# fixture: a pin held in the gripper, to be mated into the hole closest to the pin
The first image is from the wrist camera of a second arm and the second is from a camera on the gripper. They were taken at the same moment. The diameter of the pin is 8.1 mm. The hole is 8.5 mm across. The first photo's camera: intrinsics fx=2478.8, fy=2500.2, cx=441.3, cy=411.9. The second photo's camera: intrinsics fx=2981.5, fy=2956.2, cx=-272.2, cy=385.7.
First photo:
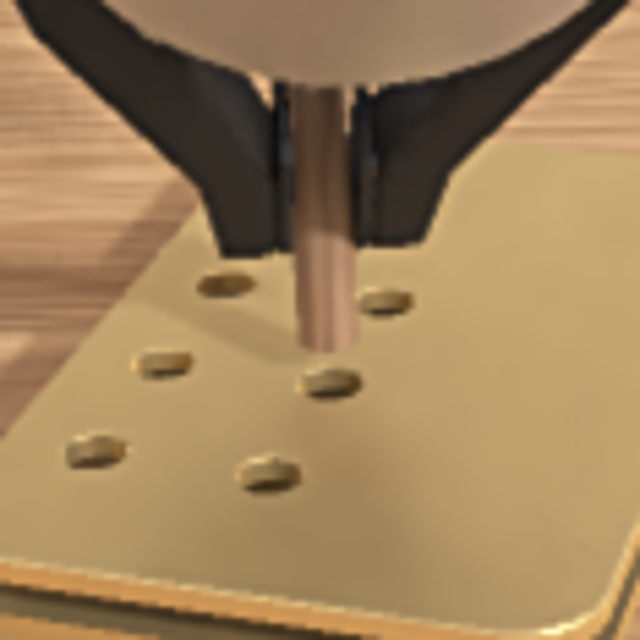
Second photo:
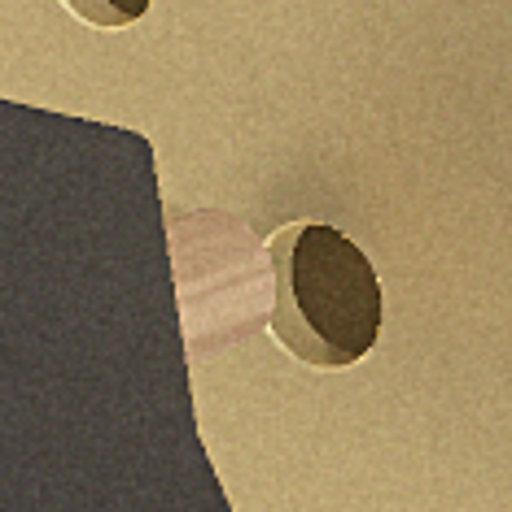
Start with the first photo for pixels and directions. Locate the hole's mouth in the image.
(330, 383)

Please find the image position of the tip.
(328, 338)

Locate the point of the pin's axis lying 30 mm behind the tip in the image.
(316, 129)

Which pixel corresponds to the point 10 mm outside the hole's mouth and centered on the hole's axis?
(327, 316)

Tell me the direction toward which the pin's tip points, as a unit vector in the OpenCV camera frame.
[0.03, 0.86, 0.50]

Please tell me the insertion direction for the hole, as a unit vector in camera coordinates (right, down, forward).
[0.03, 0.86, 0.50]

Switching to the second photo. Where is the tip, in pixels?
(218, 277)

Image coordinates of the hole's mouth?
(316, 296)

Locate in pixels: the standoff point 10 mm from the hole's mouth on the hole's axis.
(204, 341)

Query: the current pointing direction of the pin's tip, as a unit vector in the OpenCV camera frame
[0.73, -0.27, 0.63]

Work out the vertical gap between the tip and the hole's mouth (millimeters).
5 mm

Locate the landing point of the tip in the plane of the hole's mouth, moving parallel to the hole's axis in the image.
(271, 256)

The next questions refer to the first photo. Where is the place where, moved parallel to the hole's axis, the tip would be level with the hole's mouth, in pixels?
(330, 369)

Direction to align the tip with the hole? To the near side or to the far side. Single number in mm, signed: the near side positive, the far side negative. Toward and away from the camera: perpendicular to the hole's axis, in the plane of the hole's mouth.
4

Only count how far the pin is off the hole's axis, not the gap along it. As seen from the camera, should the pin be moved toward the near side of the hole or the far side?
near

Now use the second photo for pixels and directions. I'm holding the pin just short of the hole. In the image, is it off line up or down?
up

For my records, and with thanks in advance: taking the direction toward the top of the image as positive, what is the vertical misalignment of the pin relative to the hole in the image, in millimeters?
+3 mm
